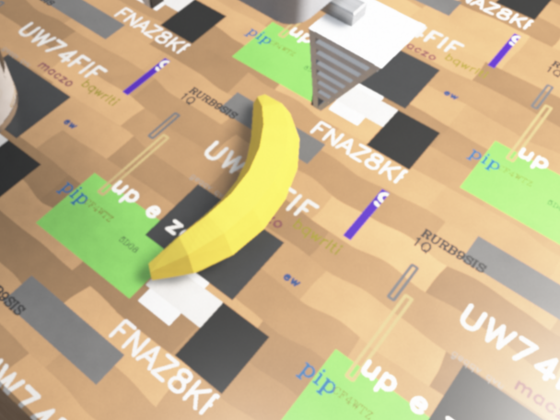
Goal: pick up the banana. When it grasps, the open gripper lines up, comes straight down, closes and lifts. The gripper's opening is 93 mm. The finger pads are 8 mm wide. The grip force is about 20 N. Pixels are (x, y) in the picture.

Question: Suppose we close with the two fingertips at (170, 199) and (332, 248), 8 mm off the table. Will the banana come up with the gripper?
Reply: Yes
